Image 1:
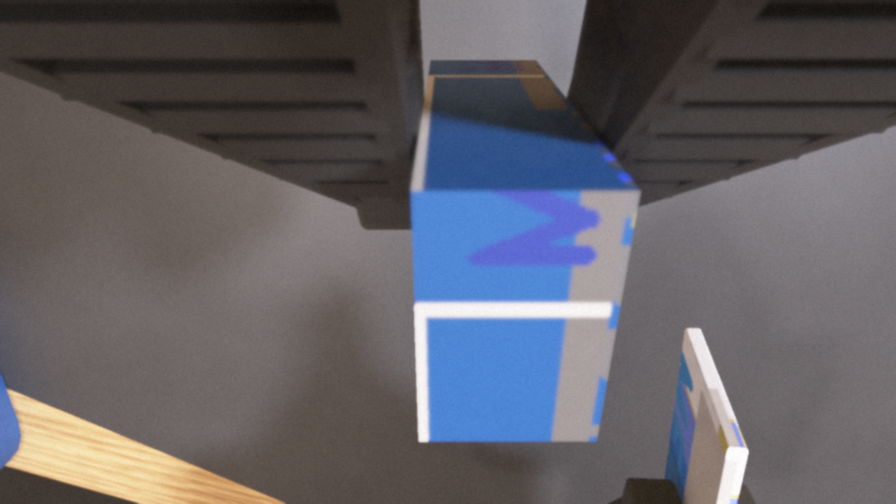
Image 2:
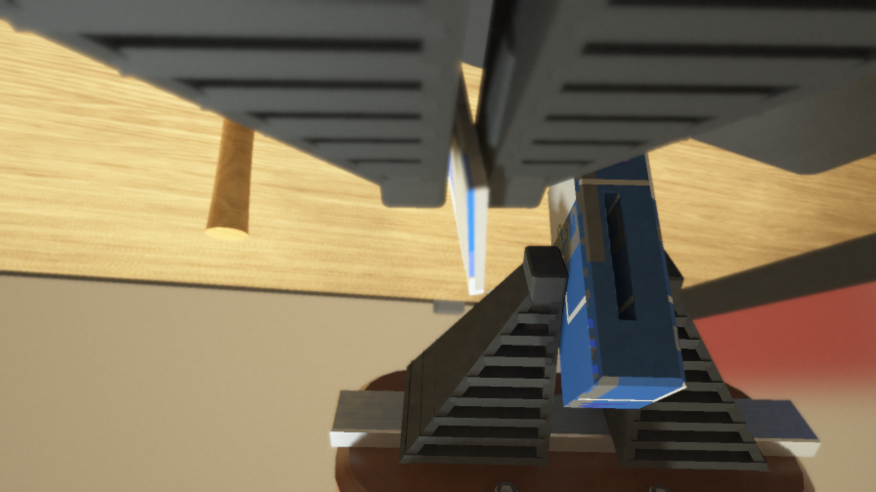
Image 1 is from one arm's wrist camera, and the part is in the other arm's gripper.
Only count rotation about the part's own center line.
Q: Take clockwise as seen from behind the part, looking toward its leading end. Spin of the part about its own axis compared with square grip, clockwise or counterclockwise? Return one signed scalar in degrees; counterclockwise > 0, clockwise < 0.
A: 8
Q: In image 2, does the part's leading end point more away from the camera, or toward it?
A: Away
